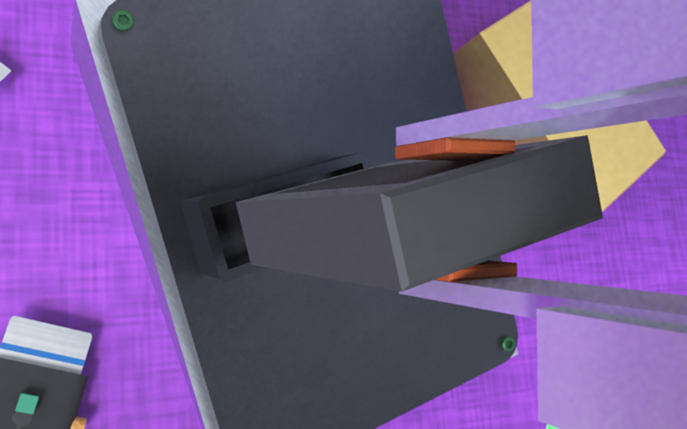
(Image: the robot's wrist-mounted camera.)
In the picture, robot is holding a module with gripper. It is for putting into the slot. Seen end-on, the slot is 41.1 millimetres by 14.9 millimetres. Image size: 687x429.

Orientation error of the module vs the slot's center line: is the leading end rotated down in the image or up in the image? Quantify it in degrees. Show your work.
Leading end at (323, 210)
50 mm back along its center line: (456, 207)
If it were straight, that would be at (456, 207)
The difference has a component of 0.0 px up in the image
At about 6.11 px/mm, that's 0.0 / 6.11 = 0.0 mm
Its back end leans asin(0.0 / 50) = 0° that way
So: 0°
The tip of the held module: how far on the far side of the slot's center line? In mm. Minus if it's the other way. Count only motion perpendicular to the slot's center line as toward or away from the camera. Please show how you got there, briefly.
Leading end at (323, 210), slot at (298, 213)
Gap along the axis ≈ 10.3 mm
Pushed straight in, it lands at (304, 211)
Its miss has a component of 6.0 px farther from the camera
Scale that way ≈ 3.78 px/mm
Offset = 6.0 / 3.78 = 1.6 mm
So: 1.6
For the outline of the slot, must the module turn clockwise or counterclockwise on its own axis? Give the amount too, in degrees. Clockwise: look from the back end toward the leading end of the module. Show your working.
Across its leading end, its midline runs from (317, 185) to (328, 236)
Matched to the slot, that would run from (316, 185) to (329, 236)
So it's rolled about 2° clockwise
So: counterclockwise, 2°
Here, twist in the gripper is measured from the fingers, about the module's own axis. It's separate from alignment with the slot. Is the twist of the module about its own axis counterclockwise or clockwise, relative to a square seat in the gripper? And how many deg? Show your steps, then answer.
Across its leading end, its midline runs from (317, 185) to (328, 236)
Square in the fingers, that would run from (322, 184) to (323, 237)
So it's rolled about 13° counterclockwise
So: counterclockwise, 13°
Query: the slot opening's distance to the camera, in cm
16.4 cm
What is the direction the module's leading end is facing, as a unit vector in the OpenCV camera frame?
[-0.46, 0.00, 0.89]
